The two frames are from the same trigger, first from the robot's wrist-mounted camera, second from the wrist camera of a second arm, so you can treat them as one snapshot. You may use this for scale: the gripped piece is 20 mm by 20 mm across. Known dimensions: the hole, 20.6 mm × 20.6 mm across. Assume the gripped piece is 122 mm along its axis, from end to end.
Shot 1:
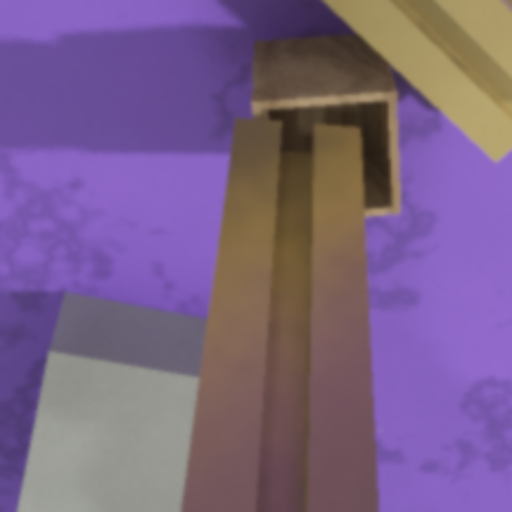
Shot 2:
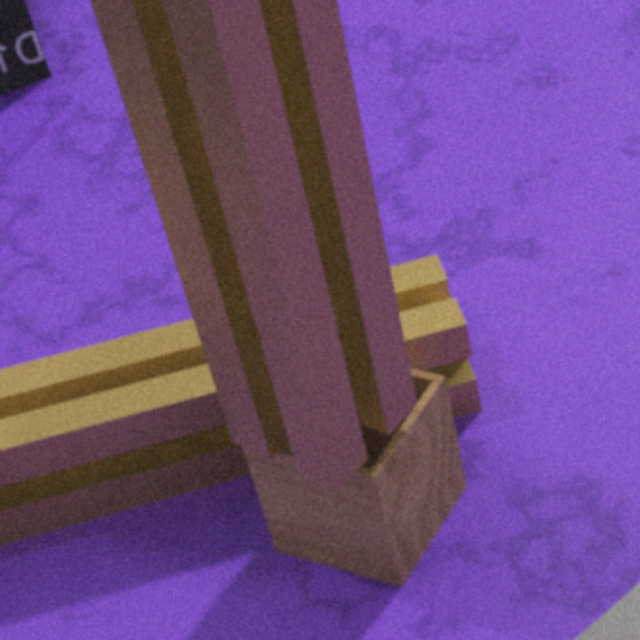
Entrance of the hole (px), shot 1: (329, 160)
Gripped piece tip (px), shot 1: (293, 175)
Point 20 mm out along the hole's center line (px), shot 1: (335, 224)
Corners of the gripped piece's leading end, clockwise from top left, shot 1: (235, 117), (360, 127), (348, 228), (230, 219)
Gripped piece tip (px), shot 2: (325, 422)
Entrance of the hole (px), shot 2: (344, 409)
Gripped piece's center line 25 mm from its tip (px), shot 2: (294, 303)
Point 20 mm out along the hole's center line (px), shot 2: (319, 310)
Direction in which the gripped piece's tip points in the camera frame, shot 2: [0.04, 0.64, 0.77]
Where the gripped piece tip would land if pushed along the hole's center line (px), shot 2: (329, 436)
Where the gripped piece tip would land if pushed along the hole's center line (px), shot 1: (293, 166)
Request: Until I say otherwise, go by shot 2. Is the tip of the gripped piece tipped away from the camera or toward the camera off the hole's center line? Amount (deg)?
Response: 3.9° away
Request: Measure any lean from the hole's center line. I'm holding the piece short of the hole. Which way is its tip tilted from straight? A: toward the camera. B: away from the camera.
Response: B
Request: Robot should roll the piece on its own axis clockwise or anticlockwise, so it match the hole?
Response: anticlockwise
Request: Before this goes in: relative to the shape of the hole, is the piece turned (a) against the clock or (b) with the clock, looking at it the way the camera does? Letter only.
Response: b
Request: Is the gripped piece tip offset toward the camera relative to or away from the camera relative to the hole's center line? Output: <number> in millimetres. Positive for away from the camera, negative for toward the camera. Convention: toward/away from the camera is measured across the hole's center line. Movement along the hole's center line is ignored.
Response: -5.1
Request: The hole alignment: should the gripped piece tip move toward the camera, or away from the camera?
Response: Away
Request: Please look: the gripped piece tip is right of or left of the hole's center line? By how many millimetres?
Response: 3.3 mm left
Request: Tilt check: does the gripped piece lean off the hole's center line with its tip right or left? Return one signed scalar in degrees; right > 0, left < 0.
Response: -0.5
